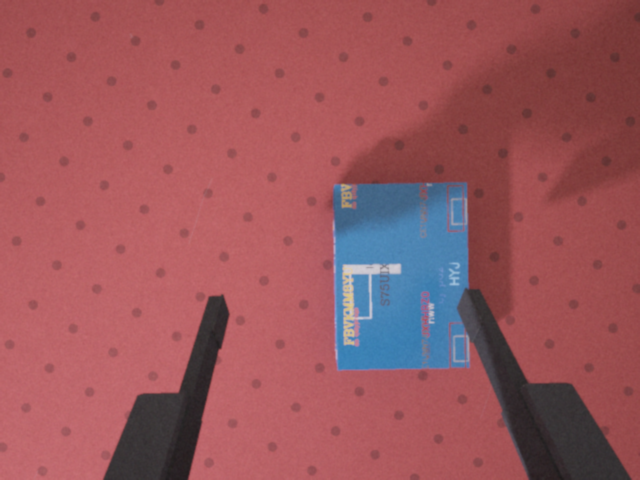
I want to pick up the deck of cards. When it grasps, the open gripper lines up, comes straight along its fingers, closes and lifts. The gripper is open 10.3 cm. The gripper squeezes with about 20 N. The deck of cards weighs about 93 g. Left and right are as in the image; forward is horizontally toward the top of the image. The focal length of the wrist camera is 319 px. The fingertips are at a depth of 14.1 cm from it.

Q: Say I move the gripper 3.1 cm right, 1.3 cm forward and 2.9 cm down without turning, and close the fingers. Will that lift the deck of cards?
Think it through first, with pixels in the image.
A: Open fingertips: (300, 267) and (494, 262)
Their height above the table: 1.0 cm
Way in: clear.
The fingers overlap it by 1.7 cm from their tips.
Width at the pads: 6.6 cm
Once gripped, the pads press on it head-on.
Weight: about 93 g
Center of mass: (397, 274)
The pads can hold that.
Answer: Yes
